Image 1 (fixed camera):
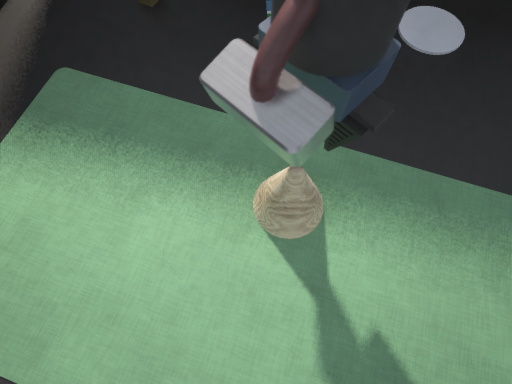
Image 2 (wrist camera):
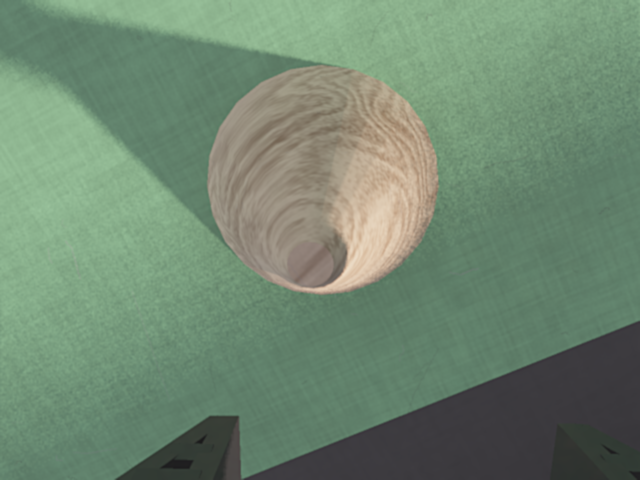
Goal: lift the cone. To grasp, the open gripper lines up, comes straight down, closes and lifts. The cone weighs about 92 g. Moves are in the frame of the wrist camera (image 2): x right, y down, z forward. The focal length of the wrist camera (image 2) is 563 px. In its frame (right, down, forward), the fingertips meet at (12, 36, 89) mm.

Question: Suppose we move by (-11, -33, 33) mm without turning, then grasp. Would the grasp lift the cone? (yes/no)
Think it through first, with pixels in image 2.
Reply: Open fingertips: (213, 248) and (438, 252)
Their height above the table: 70 mm
Way in: clear.
The fingers overlap it by 16 mm from their tips.
Width at the pads: 21 mm
Once gripped, the pads press on it about 20° from head-on.
Weight: about 92 g
Center of mass: (320, 200), 1 mm horizontally from the middle of where it's gripped
The pads can hold that.
Answer: yes

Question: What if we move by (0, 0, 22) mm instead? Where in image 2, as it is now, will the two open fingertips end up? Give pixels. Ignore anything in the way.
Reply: (257, 418) and (506, 424)

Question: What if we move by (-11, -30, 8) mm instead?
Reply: (185, 273) and (469, 278)
